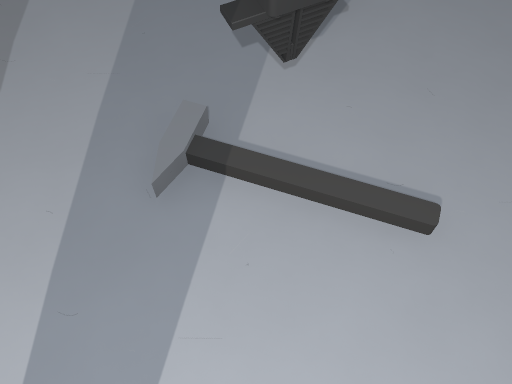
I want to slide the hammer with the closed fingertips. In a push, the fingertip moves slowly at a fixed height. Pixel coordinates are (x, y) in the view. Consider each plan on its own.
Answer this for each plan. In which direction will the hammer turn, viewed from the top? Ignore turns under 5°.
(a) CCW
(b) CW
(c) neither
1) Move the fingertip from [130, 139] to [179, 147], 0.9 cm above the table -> c
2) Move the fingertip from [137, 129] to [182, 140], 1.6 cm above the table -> c
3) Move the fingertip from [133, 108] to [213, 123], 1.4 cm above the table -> b
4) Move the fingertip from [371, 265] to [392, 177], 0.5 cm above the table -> a
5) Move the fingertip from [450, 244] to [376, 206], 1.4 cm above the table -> c
